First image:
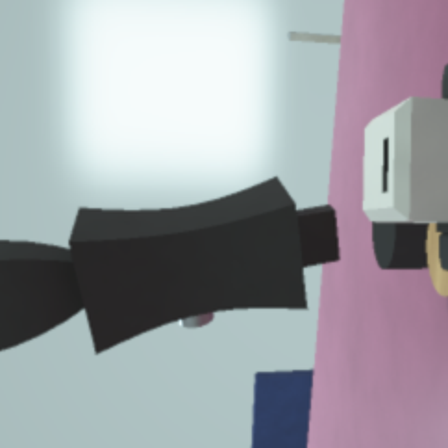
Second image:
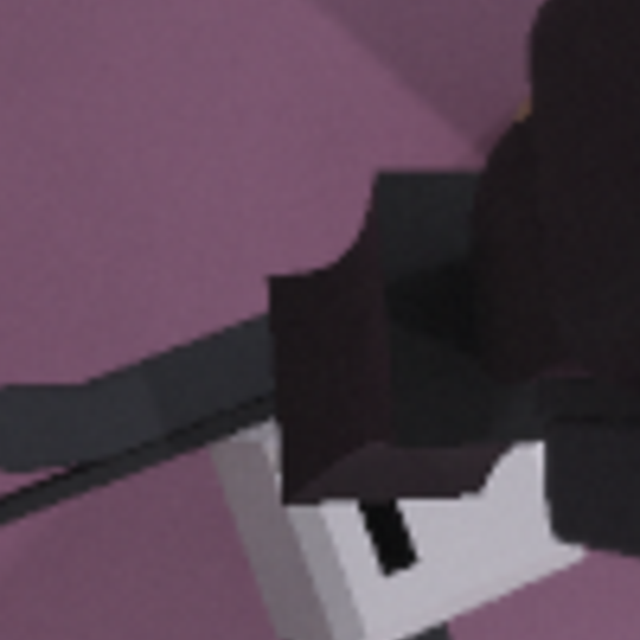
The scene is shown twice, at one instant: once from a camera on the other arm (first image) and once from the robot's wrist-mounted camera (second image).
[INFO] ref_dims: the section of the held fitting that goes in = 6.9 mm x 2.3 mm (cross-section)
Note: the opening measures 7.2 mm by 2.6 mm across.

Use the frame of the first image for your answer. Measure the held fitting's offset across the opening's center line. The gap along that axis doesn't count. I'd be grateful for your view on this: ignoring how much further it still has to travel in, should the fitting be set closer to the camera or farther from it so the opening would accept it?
farther

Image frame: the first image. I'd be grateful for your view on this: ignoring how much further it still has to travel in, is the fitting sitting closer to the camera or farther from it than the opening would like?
closer

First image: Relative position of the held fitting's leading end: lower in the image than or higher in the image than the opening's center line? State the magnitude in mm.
Lower, 8.8 mm

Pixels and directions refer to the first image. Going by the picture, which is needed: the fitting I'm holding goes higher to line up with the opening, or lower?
higher

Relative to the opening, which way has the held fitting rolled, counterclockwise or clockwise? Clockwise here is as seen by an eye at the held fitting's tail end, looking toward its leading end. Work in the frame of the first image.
Clockwise

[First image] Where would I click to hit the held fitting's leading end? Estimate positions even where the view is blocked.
(335, 232)

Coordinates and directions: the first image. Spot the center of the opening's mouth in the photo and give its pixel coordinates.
(385, 165)

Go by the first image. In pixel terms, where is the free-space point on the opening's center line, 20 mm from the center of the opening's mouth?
(230, 158)

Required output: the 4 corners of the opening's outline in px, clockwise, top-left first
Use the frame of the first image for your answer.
(383, 139), (388, 136), (387, 192), (382, 193)

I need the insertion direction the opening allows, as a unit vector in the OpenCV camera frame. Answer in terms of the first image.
[0.97, 0.03, 0.25]

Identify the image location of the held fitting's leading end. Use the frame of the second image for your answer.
(349, 401)

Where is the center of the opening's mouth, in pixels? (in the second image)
(383, 518)

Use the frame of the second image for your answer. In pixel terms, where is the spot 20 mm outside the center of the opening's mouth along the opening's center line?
(506, 545)

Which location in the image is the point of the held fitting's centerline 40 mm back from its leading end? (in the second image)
(579, 258)

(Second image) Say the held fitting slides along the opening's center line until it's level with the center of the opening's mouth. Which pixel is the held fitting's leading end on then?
(313, 398)

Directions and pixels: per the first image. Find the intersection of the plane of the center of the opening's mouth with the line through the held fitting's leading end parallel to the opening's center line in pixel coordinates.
(387, 233)

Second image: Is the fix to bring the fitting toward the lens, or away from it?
Away from the lens, 5.8 mm.
